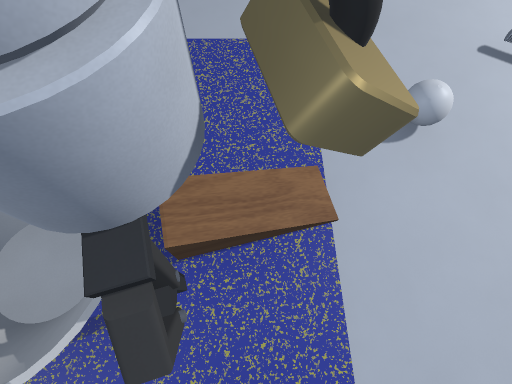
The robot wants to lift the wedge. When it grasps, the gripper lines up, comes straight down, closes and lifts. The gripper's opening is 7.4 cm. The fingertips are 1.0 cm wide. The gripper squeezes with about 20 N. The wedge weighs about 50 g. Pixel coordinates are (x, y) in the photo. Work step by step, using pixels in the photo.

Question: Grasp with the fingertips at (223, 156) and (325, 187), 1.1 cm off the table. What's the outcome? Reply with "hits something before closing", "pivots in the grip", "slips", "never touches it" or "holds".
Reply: Way in: clear.
The fingers overlap it by 0.5 cm from their tips.
They meet a corner or a slope.
That's too steep for friction to hold.
Answer: slips
